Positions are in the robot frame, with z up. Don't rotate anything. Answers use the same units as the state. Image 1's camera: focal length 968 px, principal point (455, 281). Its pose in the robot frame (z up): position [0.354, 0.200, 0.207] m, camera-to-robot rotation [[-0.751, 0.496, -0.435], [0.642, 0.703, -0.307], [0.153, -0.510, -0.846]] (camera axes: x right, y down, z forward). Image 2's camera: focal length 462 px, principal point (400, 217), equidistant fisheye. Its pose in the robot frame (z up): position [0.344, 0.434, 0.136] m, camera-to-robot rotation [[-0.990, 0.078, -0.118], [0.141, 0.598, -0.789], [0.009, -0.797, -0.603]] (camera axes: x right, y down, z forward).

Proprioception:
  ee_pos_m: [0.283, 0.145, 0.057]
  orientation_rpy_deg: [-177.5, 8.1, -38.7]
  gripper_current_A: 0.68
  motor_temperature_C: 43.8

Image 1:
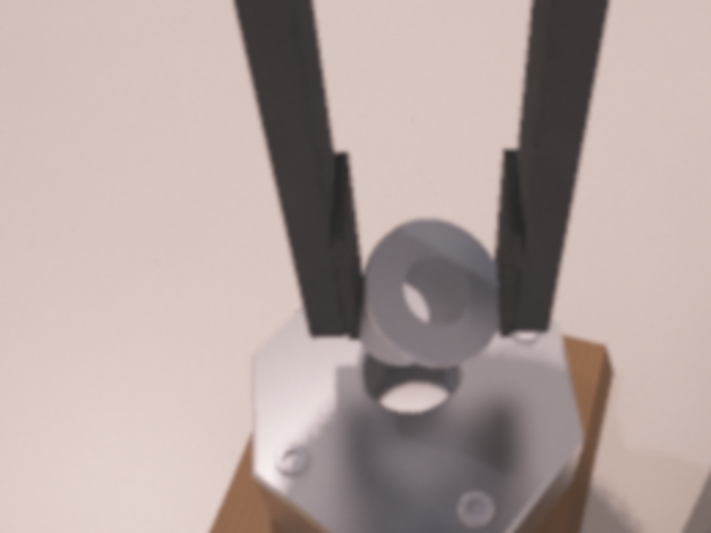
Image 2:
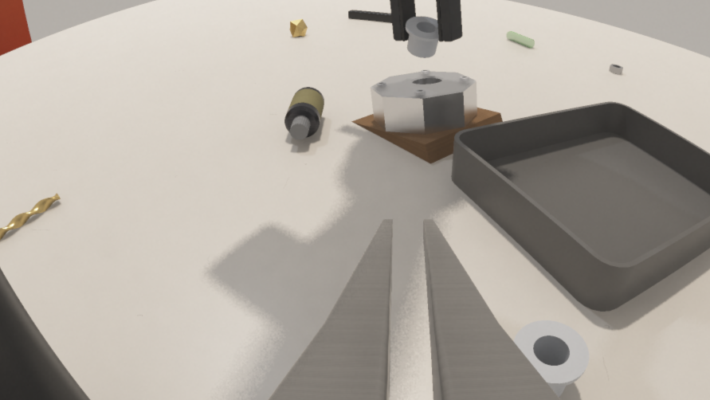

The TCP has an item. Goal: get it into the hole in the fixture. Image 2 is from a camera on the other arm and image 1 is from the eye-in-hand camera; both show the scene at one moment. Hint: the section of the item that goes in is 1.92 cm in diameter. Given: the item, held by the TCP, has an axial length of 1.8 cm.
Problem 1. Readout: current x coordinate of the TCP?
0.283 m

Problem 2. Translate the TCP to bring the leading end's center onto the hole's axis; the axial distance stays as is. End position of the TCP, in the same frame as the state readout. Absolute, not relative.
[0.281, 0.145, 0.057]
